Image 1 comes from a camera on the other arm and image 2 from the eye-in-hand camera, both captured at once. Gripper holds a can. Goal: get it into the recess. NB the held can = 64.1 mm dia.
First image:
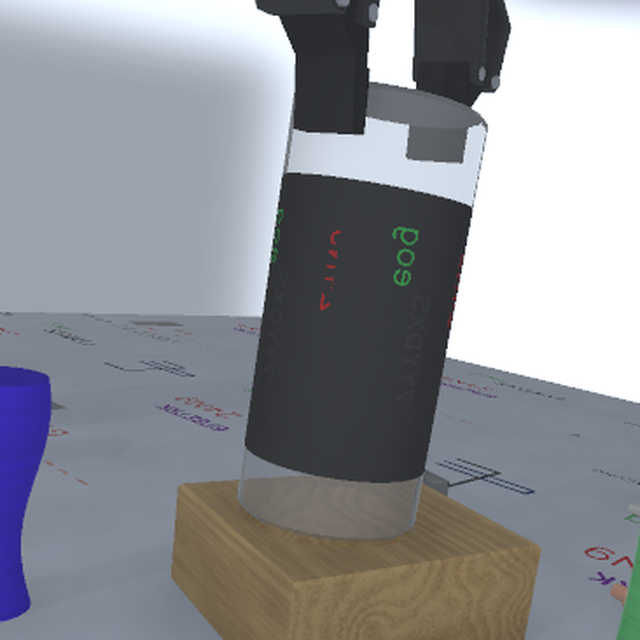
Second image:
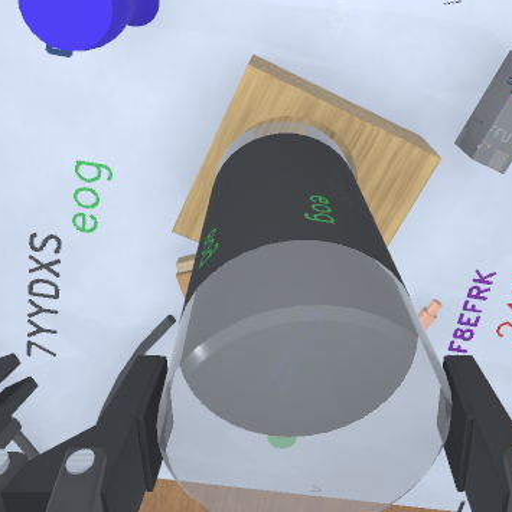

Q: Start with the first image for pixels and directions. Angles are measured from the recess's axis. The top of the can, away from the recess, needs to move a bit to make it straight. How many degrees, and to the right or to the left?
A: 2° to the left
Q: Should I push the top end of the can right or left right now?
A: Left
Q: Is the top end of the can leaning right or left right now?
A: Right
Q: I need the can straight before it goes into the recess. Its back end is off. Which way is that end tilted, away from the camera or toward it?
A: Away from the camera.
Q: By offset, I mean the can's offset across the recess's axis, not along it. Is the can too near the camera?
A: Yes
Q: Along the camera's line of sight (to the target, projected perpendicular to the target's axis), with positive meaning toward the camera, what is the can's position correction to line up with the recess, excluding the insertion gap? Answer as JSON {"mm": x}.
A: {"mm": -3}
